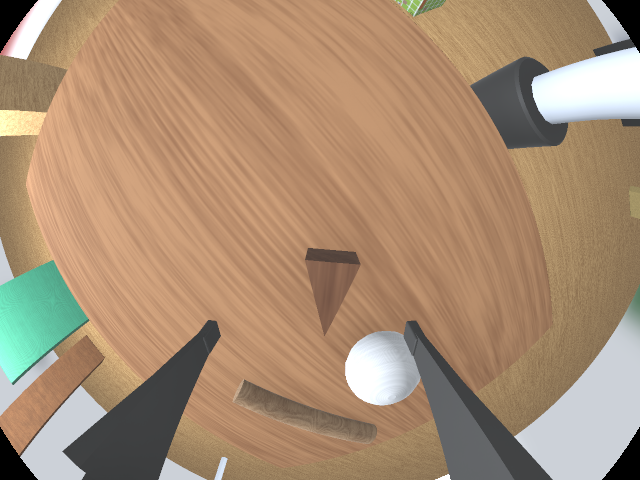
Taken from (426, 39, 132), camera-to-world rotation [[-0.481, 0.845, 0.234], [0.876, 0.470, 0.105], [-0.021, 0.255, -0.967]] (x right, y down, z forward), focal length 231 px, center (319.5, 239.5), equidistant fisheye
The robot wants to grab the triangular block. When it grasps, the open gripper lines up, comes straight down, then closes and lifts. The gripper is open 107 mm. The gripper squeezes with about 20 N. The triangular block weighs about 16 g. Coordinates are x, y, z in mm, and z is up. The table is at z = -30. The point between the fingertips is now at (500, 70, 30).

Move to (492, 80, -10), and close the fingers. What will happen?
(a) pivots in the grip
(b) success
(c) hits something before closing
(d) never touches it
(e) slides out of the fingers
b

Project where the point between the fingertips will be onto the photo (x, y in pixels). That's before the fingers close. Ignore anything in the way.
(330, 295)

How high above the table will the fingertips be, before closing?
20 mm
